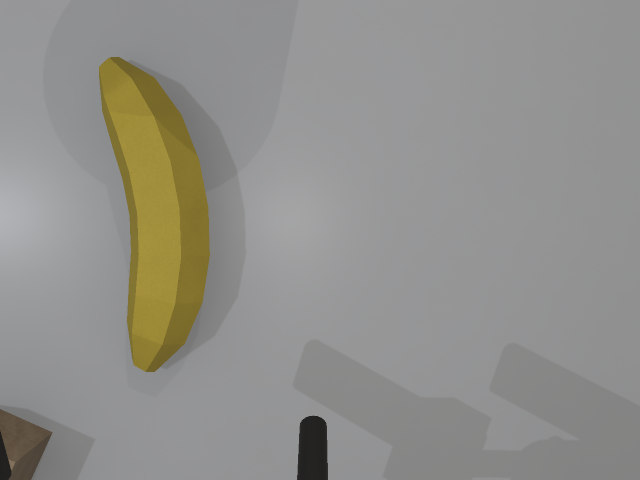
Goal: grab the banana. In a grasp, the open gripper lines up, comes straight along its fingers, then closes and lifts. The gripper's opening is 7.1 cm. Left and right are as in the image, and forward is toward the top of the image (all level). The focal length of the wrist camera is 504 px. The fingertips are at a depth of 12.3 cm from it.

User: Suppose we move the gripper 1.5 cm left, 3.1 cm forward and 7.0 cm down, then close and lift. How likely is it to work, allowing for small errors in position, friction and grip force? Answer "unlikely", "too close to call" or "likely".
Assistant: too close to call
